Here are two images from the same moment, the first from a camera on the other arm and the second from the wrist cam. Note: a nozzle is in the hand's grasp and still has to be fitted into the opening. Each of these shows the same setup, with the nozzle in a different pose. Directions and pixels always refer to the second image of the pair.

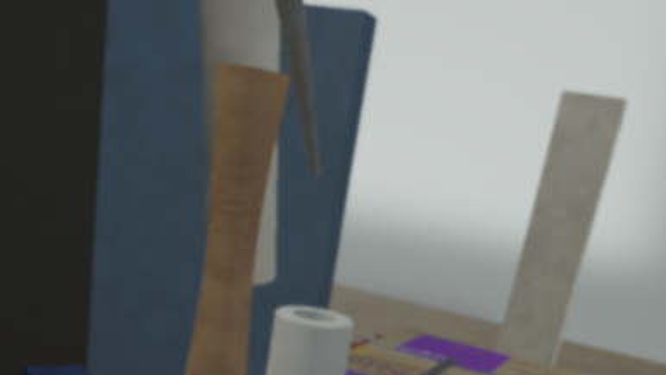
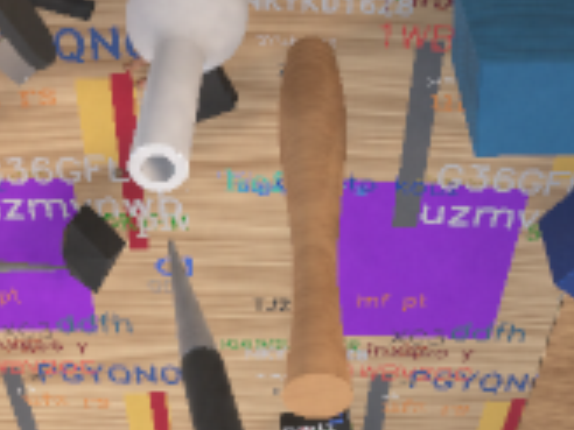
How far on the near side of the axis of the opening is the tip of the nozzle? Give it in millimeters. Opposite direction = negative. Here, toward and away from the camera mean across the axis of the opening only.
-1.1

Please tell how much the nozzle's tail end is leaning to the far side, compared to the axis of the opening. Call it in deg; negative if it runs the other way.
-19
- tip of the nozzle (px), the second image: (170, 242)
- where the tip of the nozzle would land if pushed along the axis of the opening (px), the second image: (179, 176)

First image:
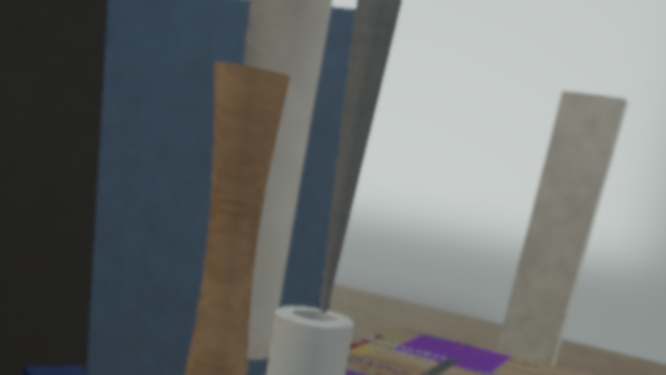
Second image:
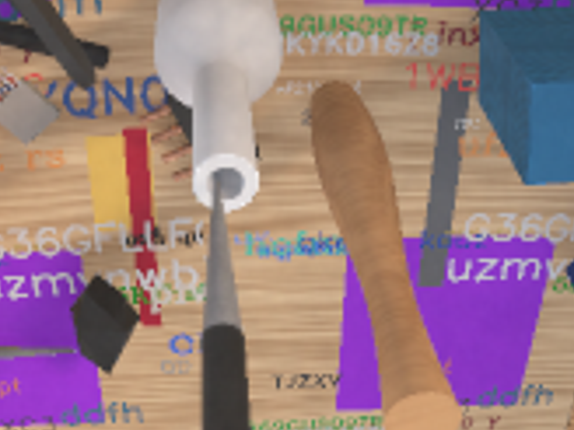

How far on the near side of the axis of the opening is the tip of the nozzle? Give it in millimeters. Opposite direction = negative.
1.2

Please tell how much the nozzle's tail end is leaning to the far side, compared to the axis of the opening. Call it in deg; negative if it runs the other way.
2
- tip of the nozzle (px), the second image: (216, 182)
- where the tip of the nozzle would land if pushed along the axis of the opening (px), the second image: (216, 179)

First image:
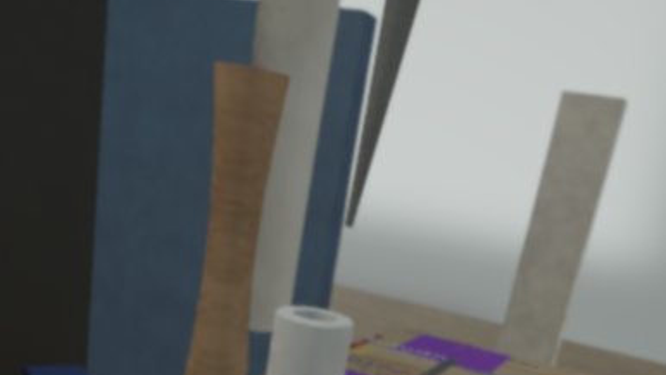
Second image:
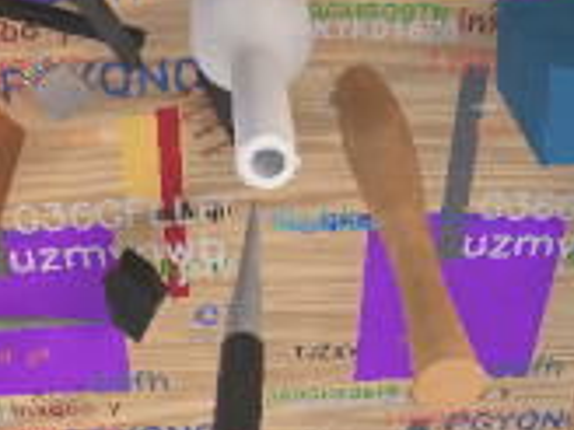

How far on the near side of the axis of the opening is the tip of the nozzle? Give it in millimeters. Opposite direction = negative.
0.5

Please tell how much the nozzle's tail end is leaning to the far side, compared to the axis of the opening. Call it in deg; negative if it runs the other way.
-4
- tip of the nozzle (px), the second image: (255, 201)
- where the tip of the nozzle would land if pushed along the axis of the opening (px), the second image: (251, 162)

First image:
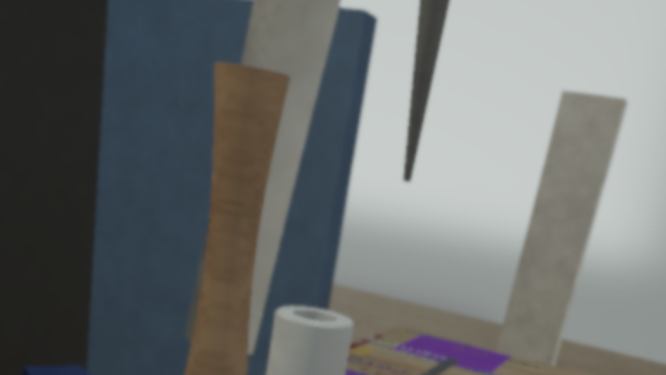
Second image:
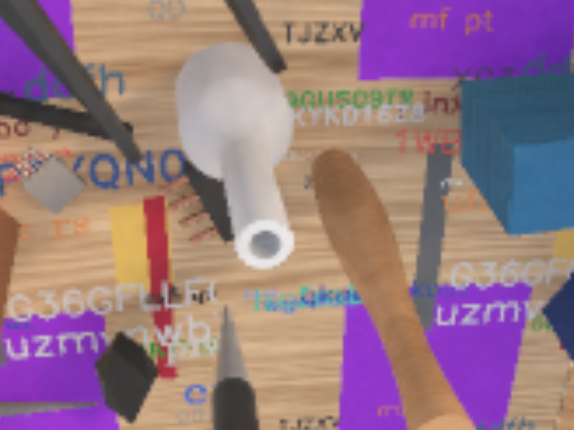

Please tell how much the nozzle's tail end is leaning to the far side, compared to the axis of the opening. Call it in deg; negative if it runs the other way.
-17
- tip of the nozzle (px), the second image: (226, 308)
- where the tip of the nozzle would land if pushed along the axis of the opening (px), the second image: (217, 252)
